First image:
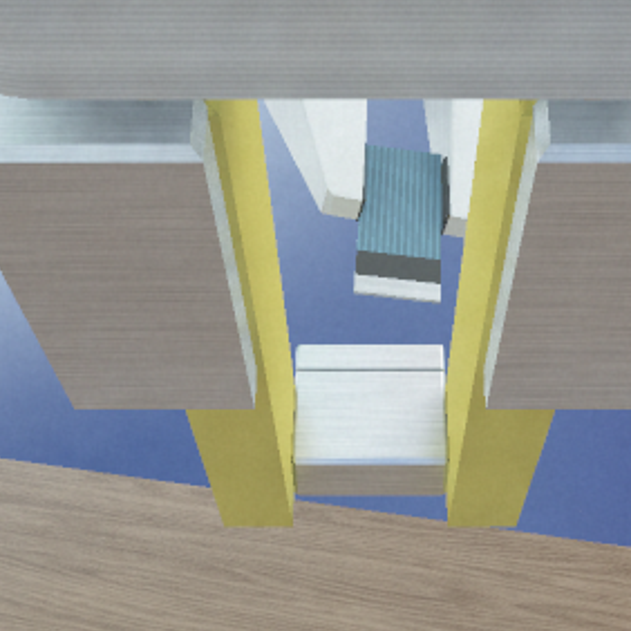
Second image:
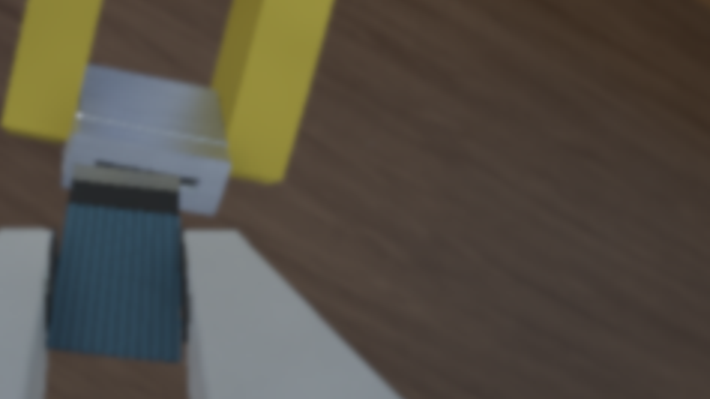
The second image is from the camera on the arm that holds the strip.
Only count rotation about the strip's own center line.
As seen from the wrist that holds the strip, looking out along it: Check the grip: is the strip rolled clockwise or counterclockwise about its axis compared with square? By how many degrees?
Clockwise, 6°
